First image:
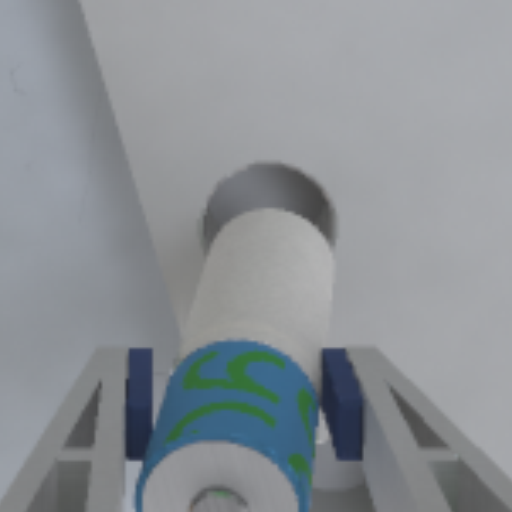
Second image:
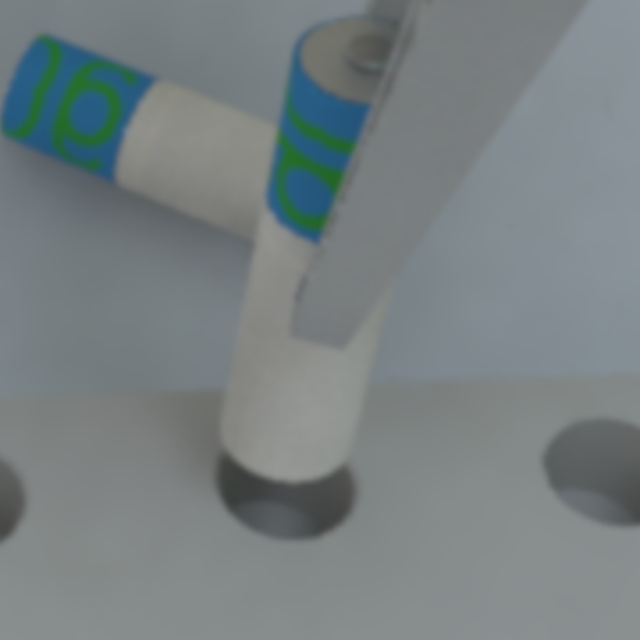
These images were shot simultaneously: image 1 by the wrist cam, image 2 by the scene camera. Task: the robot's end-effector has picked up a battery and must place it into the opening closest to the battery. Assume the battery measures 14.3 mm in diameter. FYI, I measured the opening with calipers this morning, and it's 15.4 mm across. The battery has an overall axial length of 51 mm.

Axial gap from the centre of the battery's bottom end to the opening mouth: 8.1 mm
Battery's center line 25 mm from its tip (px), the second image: [324, 262]
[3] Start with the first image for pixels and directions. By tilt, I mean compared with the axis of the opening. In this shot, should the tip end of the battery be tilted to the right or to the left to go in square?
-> It should be tilted to the left.
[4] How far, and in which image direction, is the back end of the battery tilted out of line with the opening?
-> 6° to the left
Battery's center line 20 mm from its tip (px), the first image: [254, 345]
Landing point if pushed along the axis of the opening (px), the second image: [273, 481]
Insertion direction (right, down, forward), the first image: [0.06, -0.37, 0.93]
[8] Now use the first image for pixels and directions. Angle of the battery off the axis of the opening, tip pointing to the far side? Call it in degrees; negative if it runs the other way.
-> -1
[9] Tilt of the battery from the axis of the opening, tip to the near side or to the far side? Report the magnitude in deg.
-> 1° to the near side
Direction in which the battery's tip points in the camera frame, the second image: [-0.01, 0.63, 0.78]
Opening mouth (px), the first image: [267, 228]
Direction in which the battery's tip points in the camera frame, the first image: [0.16, -0.38, 0.91]
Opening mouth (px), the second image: [287, 481]
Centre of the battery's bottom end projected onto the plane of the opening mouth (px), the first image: [269, 240]
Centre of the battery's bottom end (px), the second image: [285, 435]
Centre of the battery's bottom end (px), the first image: [270, 266]
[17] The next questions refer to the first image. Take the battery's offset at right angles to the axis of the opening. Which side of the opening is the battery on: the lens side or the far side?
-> the far side
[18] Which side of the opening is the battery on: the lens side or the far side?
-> the far side
